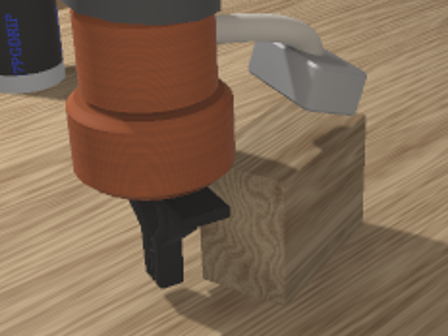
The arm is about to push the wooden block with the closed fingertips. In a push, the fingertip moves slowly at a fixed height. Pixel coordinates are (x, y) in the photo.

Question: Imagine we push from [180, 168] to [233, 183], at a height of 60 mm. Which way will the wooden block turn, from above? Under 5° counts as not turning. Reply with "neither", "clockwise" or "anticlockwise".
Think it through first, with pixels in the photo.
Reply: In the photo, it goes mostly right.
The center of mass is at [286, 195]. Projected to the push's height, it's at [286, 159].
The push's line passes below the center of mass.
Pushing right, below the center of mass, turns it counterclockwise.
Answer: anticlockwise
